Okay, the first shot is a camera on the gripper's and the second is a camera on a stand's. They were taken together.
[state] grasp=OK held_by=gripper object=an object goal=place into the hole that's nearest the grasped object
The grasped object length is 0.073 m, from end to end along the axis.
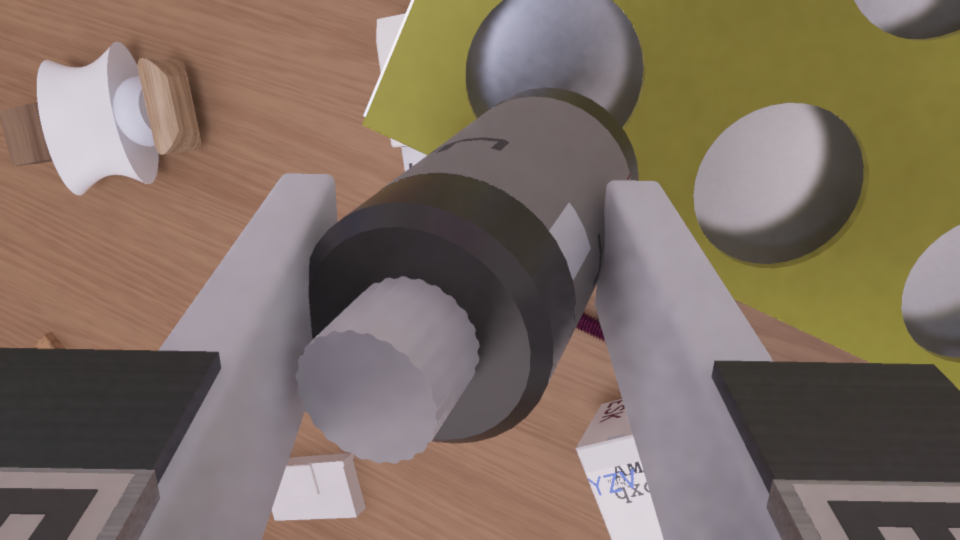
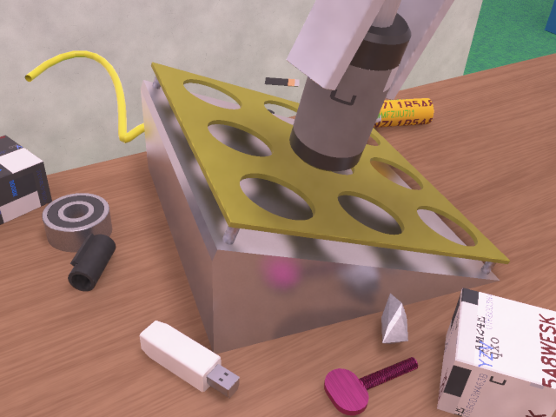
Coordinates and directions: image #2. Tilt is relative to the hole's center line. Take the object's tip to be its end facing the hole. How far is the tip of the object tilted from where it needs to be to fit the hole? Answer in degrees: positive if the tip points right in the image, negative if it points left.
+6°

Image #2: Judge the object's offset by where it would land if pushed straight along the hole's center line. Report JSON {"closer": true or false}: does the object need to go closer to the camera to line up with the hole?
{"closer": false}

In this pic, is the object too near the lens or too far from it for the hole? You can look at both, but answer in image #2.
Too near

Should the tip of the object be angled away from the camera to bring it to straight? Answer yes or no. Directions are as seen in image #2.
no

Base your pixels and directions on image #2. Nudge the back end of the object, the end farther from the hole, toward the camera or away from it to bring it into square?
Away from it

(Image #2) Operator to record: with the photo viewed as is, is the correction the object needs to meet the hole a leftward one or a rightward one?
Leftward
